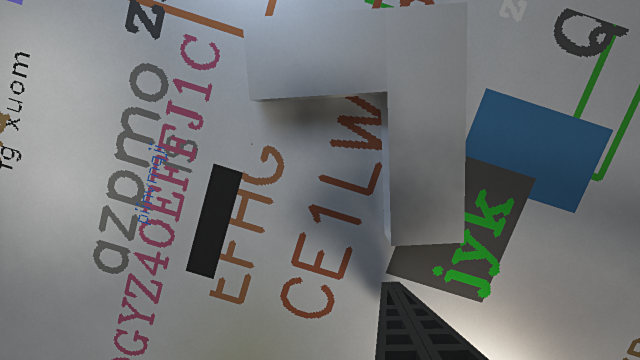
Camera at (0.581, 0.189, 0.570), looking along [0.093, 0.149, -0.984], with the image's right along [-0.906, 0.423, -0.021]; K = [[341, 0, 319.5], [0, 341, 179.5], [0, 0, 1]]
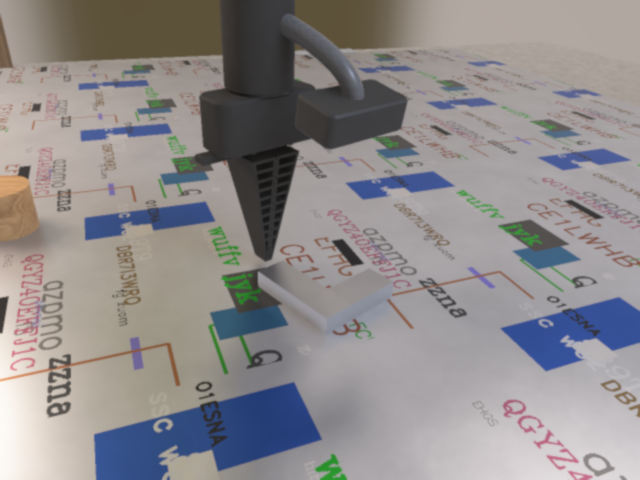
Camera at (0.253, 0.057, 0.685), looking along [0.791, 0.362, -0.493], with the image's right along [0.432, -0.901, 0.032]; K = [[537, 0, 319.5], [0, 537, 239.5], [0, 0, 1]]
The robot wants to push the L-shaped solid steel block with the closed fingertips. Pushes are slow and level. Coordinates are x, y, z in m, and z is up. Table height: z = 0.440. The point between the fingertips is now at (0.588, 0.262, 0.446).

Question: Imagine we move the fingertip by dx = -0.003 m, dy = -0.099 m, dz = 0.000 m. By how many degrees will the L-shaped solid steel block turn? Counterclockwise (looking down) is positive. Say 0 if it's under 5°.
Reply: -23

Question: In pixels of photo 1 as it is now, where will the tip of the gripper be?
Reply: (286, 57)

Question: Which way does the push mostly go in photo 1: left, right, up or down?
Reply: up

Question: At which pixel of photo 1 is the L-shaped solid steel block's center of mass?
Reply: (383, 105)

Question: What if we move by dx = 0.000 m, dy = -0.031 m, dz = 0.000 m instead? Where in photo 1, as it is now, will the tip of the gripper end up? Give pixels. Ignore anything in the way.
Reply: (357, 230)
